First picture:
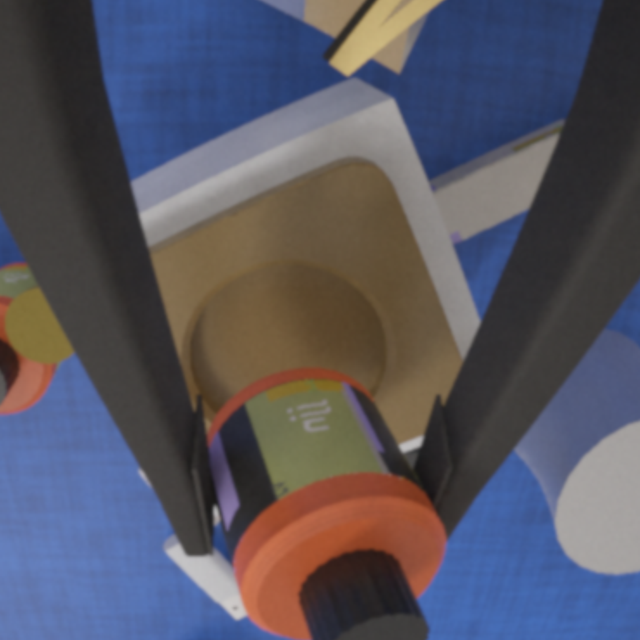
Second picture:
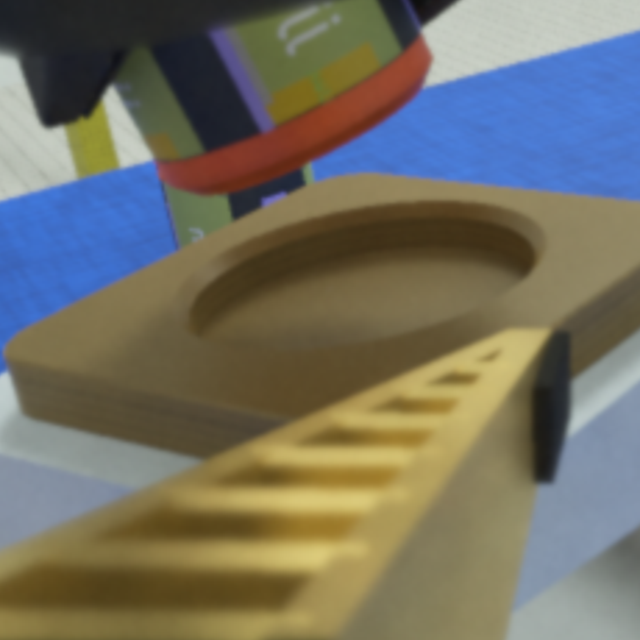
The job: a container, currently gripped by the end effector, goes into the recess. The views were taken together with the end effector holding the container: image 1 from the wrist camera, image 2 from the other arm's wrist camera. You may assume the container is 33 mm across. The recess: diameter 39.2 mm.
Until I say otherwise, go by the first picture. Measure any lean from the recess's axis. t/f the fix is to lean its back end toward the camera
true

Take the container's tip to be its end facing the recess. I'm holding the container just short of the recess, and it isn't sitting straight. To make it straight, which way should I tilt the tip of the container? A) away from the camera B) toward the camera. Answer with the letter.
A

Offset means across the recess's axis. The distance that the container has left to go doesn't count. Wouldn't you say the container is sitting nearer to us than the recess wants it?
No

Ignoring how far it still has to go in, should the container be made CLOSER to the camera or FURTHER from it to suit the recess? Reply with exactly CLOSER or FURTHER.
CLOSER

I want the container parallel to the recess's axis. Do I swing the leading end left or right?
Right

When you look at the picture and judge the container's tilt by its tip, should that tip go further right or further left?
The tip should go further right.
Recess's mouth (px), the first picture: (288, 361)
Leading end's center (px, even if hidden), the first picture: (290, 435)
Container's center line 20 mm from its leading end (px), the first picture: (321, 512)
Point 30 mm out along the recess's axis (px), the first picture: (293, 444)
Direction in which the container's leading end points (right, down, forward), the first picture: [-0.26, -0.69, 0.67]
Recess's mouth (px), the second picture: (361, 268)
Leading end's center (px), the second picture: (309, 132)
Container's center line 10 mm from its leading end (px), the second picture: (267, 53)
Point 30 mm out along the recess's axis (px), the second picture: (308, 8)
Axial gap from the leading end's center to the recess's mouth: 14.4 mm
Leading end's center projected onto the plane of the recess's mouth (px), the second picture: (333, 250)
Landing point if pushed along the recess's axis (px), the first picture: (288, 397)
